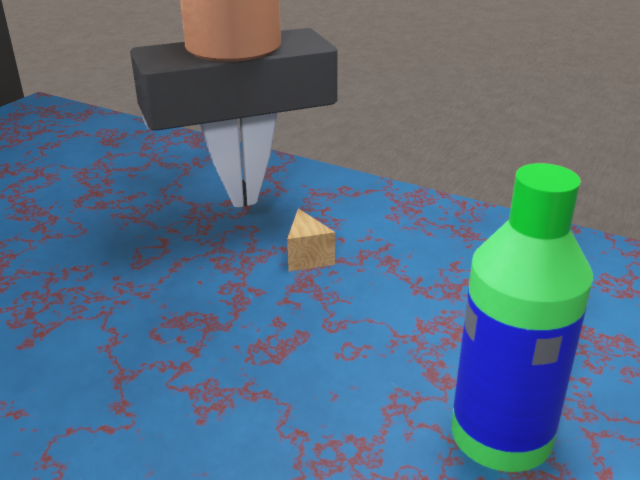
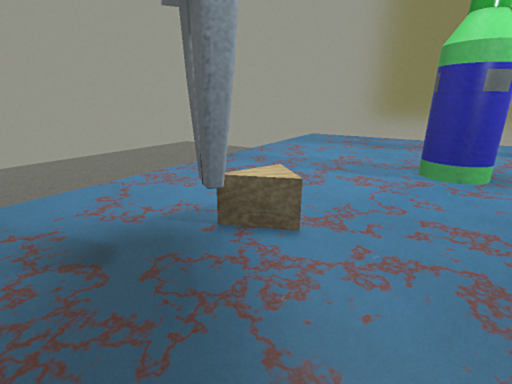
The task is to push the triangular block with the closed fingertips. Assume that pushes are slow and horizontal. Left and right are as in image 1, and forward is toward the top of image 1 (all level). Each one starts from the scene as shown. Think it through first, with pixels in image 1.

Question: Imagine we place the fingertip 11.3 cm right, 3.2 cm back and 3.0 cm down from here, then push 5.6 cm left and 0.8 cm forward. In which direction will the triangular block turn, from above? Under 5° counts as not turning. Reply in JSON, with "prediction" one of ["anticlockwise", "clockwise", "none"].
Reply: Center of mass: [307, 242]
Path: [391, 258] to [318, 253]
Looking along the push, its line passes 0.1 cm right of the center of mass.
The fingertip meets that side 47° from head-on, so it slides along it, and the force ends up left of the center of mass.
That turns it clockwise.
Answer: {"prediction": "clockwise"}

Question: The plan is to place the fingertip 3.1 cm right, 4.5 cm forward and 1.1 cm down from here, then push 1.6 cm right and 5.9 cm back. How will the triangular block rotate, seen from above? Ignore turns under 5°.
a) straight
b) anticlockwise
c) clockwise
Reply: Center of mass: [307, 242]
Path: [286, 189] to [304, 225]
The line of the push goes through the center of mass.
That leaves almost no lever to turn it.
Answer: a

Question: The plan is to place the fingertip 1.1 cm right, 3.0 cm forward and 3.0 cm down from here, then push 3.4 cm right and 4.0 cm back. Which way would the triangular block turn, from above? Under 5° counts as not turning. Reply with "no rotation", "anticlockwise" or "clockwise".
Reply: Center of mass: [307, 242]
Path: [263, 218] to [302, 243]
Looking along the push, its line passes 0.5 cm left of the center of mass.
Pushing on the left turns it clockwise.
Answer: clockwise
